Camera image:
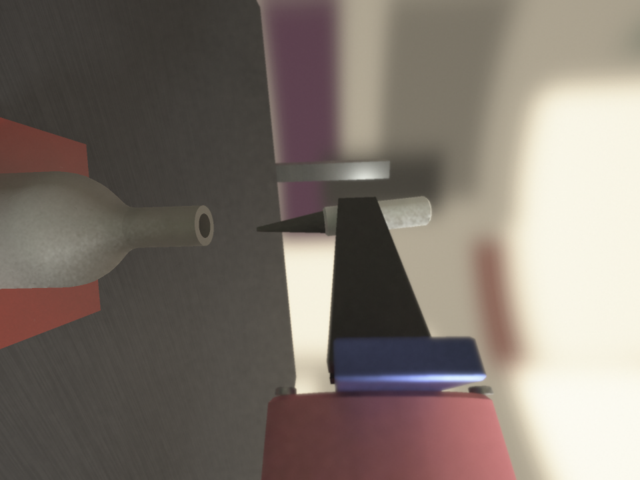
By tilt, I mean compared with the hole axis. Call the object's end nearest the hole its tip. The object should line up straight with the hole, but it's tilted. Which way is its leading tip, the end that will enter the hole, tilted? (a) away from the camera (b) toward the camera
b
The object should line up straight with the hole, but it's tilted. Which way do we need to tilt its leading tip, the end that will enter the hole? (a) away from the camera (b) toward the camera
a
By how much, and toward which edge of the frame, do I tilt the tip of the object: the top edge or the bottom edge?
5° toward the top edge
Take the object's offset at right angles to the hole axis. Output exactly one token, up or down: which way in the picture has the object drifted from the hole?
down
